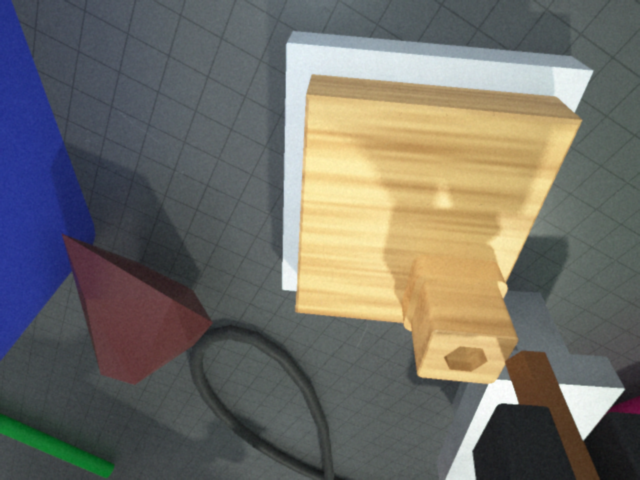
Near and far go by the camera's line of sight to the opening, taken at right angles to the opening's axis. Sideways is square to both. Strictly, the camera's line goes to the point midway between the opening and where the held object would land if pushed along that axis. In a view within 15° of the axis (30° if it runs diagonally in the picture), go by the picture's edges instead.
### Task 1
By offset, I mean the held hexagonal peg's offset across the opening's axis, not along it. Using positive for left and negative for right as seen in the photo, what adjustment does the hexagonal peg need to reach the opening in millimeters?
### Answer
+13.4 mm
